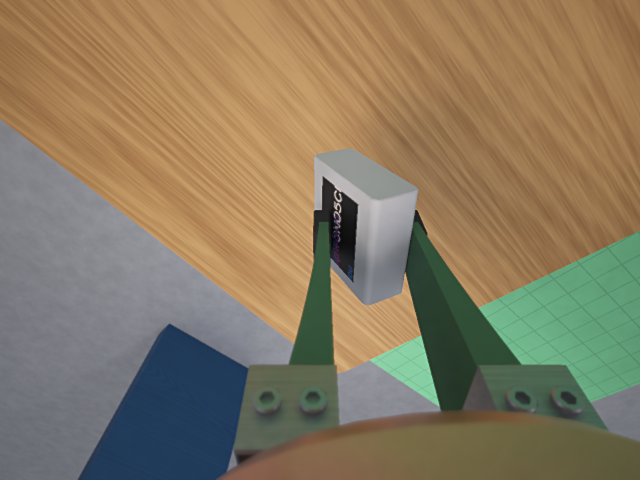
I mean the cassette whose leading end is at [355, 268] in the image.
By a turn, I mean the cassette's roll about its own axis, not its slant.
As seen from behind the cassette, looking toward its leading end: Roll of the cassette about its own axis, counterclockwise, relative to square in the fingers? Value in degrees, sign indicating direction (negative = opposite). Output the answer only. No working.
27
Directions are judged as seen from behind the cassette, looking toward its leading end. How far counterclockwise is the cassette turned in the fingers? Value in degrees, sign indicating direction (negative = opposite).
27
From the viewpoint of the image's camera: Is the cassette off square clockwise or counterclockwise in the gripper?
counterclockwise
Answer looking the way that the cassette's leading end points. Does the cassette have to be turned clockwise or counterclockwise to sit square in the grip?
clockwise
